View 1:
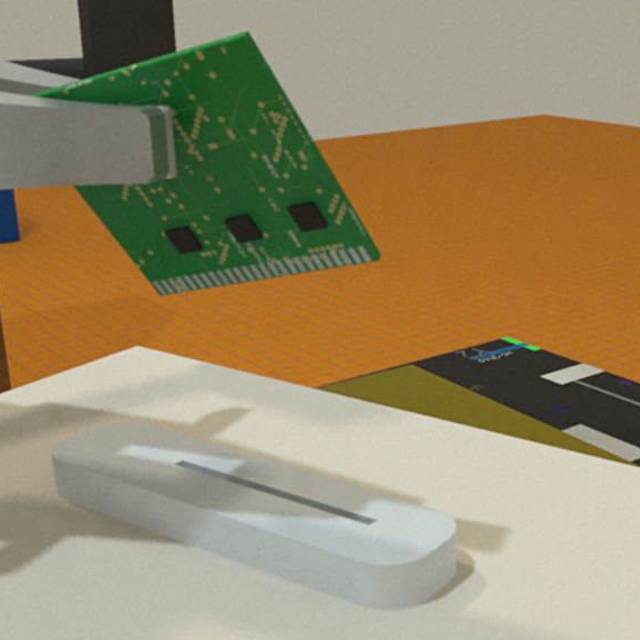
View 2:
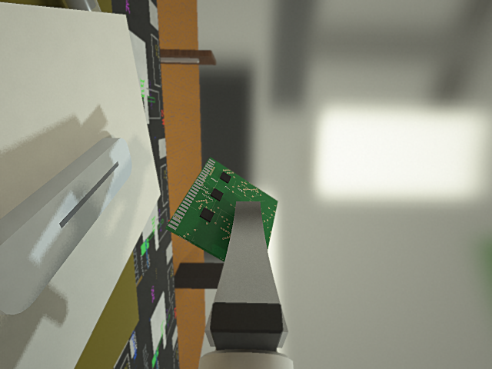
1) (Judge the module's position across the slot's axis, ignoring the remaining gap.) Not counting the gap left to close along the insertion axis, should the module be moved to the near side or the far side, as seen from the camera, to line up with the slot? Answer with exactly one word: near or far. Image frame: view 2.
near

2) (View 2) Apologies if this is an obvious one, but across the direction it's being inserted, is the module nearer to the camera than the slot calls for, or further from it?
further

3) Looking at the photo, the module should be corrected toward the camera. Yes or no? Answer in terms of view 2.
Yes

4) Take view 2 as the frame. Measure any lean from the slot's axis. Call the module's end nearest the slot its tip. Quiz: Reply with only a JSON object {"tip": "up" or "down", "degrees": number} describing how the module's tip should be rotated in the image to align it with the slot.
{"tip": "down", "degrees": 31}

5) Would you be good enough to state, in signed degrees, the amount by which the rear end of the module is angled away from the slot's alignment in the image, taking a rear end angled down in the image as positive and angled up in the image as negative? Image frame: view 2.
+31°

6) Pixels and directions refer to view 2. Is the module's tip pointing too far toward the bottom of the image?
No

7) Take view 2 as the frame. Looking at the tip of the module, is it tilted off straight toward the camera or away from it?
Toward

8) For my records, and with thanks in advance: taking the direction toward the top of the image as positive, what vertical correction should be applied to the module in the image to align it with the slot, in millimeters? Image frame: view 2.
-1.4 mm

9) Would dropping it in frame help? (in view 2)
Yes

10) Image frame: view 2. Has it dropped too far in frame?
No
